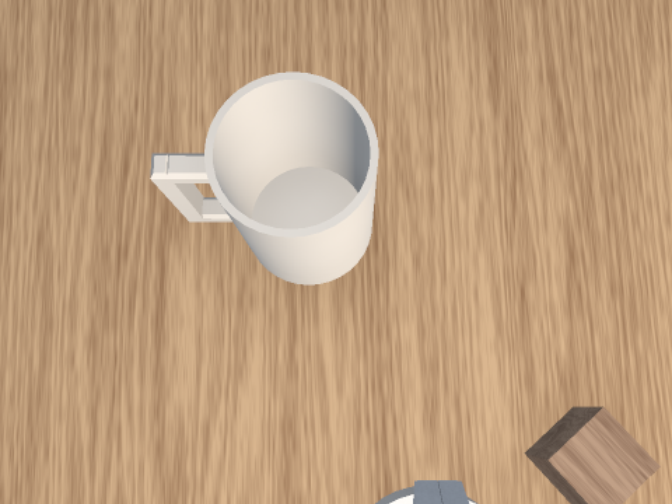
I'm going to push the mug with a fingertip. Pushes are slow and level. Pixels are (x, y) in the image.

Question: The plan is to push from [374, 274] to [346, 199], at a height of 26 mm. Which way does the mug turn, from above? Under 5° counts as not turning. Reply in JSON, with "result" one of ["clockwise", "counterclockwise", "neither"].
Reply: {"result": "counterclockwise"}
